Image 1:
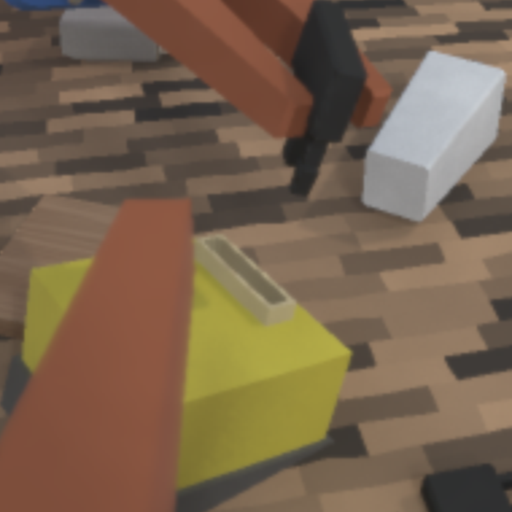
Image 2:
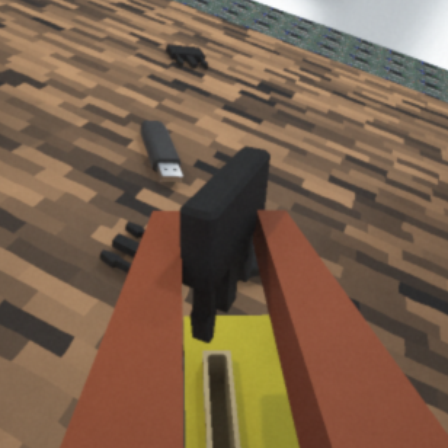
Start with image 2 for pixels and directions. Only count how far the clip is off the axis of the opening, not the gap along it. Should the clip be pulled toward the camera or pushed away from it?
pulled

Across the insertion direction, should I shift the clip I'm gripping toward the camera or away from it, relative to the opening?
I should shift it toward the camera.

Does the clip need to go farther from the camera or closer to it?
Closer to the camera, by 6.7 mm.

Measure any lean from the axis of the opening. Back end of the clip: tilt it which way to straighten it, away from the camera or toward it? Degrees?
Toward the camera, 9°

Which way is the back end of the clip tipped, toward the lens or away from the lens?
Away from the lens

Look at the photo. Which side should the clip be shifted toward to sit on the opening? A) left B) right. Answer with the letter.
B

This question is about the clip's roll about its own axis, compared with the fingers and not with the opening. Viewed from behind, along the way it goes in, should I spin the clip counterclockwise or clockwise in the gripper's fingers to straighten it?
counterclockwise

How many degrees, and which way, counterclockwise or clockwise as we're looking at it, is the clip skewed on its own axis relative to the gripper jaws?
28 degrees clockwise

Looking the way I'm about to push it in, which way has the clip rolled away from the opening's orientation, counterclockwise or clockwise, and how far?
Clockwise, 28°.
